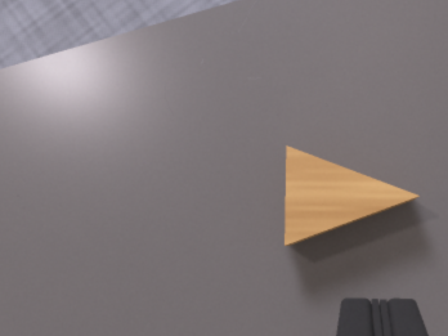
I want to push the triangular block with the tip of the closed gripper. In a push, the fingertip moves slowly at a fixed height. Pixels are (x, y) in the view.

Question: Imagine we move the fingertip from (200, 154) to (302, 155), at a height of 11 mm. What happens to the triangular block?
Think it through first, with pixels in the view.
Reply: In the view, it goes mostly right.
The center of mass is at (330, 197).
The push's line passes above the center of mass.
Pushing right, above the center of mass, turns it clockwise.
Answer: It slides, and turns clockwise by about 10° (seen from above).
